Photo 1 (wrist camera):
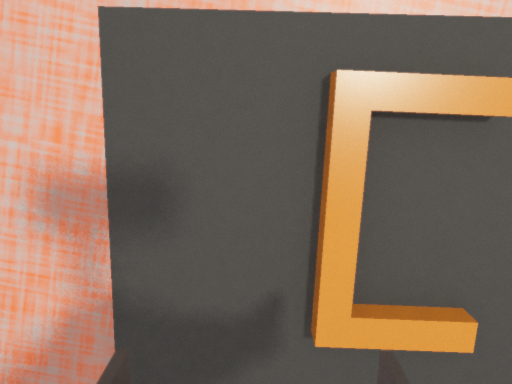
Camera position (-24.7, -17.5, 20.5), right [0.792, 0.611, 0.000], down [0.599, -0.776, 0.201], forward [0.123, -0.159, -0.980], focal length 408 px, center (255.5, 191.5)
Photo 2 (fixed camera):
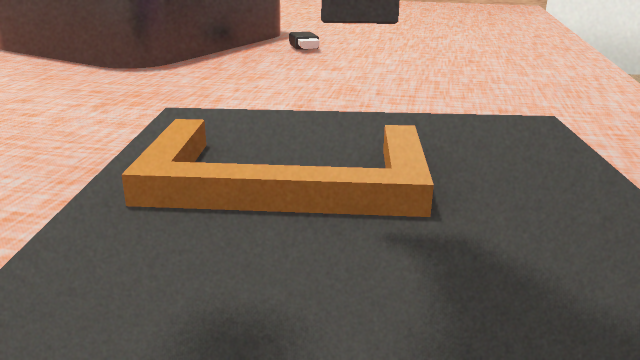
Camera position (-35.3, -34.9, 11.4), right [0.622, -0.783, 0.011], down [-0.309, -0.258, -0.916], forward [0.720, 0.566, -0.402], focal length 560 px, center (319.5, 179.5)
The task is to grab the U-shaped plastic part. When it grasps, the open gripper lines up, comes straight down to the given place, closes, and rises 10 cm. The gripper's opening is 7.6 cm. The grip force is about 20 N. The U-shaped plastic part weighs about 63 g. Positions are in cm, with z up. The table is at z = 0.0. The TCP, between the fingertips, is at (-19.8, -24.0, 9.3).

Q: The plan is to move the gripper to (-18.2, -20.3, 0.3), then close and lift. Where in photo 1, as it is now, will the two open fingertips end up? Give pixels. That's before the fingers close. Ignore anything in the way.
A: (250, 230) and (398, 231)

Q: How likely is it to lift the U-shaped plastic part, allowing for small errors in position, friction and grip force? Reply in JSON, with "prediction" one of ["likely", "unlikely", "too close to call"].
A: {"prediction": "likely"}

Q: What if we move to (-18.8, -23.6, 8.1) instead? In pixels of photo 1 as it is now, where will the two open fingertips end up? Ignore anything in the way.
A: (172, 360) and (395, 362)

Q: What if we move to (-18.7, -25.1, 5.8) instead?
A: (164, 354) and (354, 355)

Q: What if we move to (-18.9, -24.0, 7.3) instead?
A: (167, 353) and (378, 355)
